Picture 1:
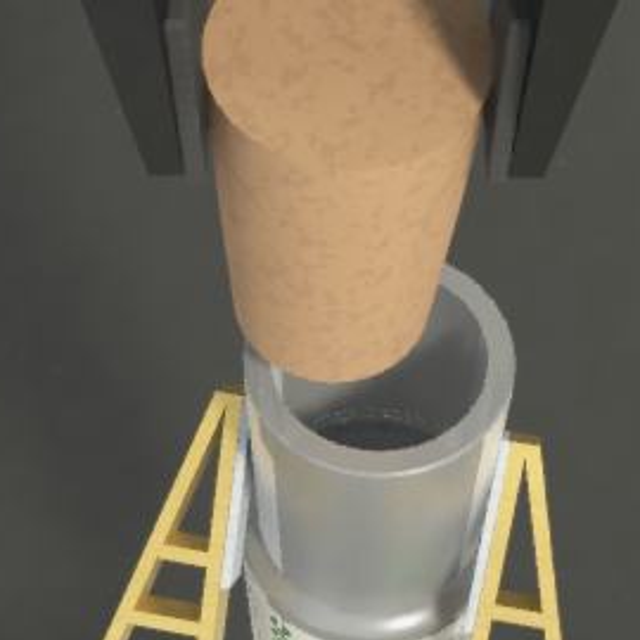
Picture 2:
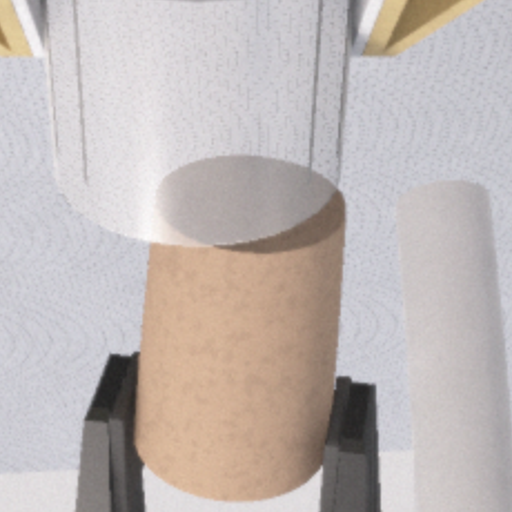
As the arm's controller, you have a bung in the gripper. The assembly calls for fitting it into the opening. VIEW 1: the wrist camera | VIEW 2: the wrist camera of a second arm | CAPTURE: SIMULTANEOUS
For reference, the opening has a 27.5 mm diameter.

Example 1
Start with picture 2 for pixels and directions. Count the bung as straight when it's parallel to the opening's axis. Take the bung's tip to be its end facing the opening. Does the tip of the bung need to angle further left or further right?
Further left
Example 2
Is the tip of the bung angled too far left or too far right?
Too far right
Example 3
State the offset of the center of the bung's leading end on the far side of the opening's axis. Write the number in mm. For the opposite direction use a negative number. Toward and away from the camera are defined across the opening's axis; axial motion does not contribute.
3.1
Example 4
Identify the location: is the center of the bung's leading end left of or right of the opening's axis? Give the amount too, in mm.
right, 6.6 mm
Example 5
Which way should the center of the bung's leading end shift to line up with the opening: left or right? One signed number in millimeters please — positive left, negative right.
6.6
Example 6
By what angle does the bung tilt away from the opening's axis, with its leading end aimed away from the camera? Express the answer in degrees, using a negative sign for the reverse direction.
1
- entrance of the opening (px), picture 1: [379, 356]
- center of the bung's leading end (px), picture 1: [331, 297]
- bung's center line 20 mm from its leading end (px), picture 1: [339, 184]
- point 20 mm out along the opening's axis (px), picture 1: [385, 249]
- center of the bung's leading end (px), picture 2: [251, 201]
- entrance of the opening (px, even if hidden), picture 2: [197, 169]
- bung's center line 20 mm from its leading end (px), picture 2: [240, 331]
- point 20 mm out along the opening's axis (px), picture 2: [197, 304]
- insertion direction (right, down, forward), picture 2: [0.00, -0.74, -0.68]
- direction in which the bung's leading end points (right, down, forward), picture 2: [0.05, -0.75, -0.66]
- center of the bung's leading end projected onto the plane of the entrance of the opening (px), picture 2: [252, 156]
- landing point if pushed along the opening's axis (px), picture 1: [331, 329]
